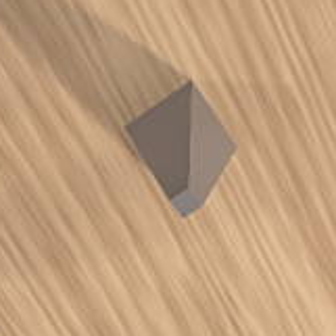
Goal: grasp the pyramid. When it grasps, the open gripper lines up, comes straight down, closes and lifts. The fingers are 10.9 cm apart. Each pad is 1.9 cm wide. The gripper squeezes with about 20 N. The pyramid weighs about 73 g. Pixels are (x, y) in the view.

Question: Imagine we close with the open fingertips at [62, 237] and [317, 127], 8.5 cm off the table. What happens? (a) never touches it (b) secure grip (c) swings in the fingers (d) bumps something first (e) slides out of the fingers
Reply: b
